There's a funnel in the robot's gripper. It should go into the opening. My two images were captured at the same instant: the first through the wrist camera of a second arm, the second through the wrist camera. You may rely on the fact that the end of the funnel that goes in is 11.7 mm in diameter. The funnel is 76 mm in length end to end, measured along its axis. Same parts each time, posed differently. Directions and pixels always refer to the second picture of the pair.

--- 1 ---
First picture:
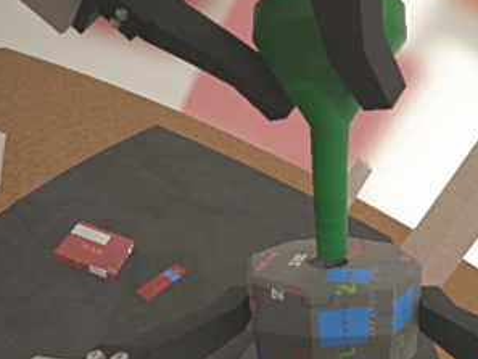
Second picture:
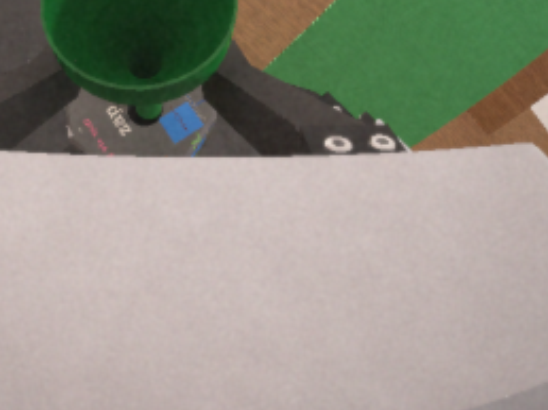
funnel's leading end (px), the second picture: x=148, y=106
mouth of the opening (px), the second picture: x=144, y=109

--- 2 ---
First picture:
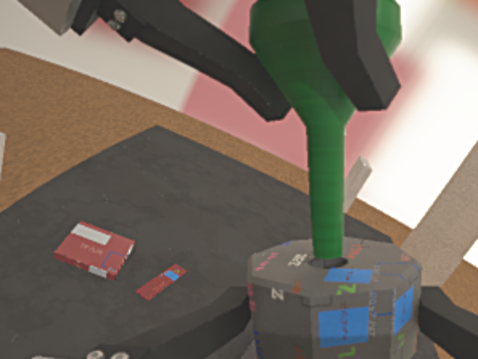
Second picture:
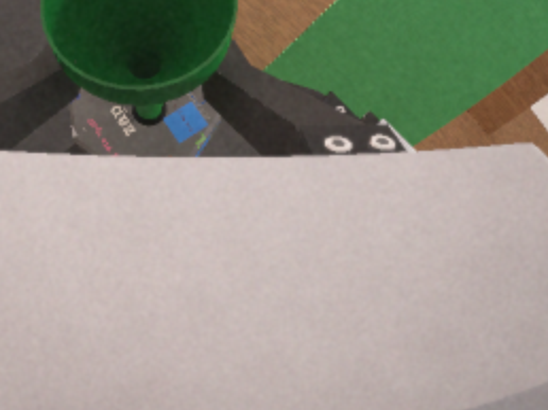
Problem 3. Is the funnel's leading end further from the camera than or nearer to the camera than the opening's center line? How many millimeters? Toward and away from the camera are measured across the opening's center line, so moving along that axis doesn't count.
0.0 mm
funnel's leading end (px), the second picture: x=148, y=106
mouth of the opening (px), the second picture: x=149, y=108

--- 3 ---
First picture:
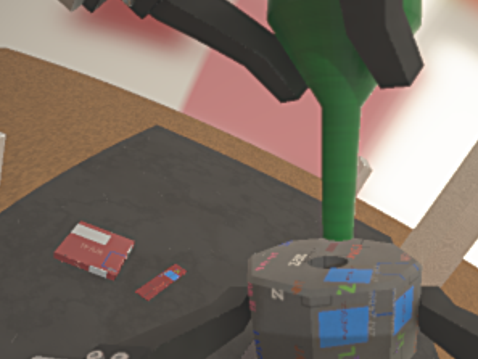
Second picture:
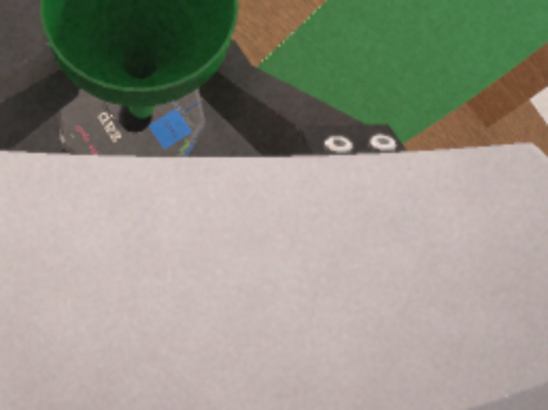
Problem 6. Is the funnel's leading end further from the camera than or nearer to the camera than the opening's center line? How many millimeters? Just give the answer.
0.9 mm further
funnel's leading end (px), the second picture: x=141, y=105
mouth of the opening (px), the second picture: x=135, y=115
